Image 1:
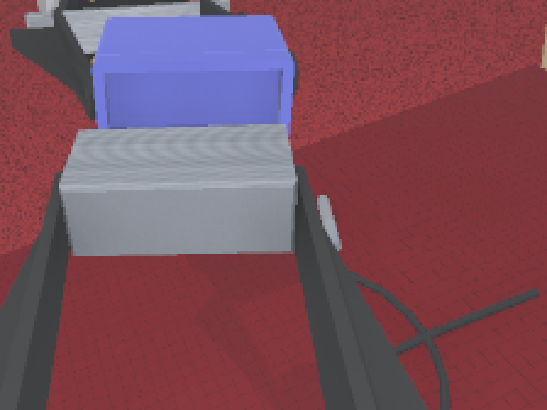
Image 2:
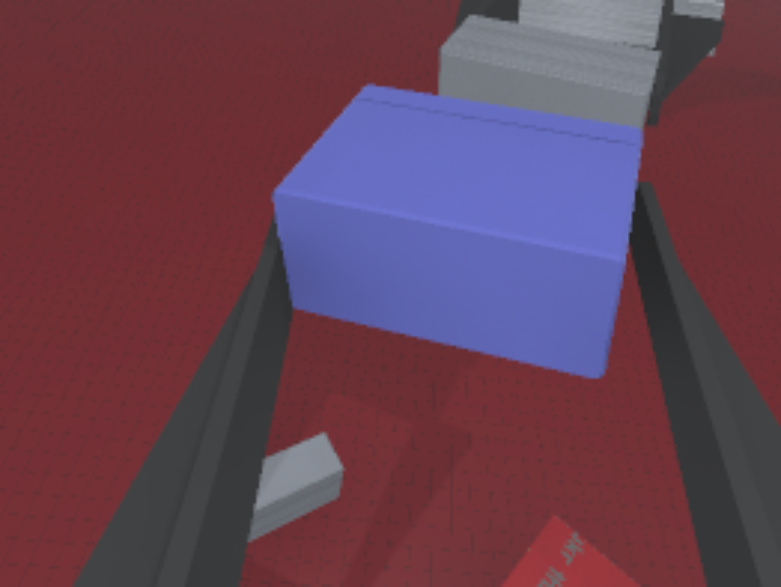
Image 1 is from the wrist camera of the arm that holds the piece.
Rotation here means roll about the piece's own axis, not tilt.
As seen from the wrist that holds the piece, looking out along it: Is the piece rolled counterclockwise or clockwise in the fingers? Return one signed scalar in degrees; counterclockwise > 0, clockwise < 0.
2
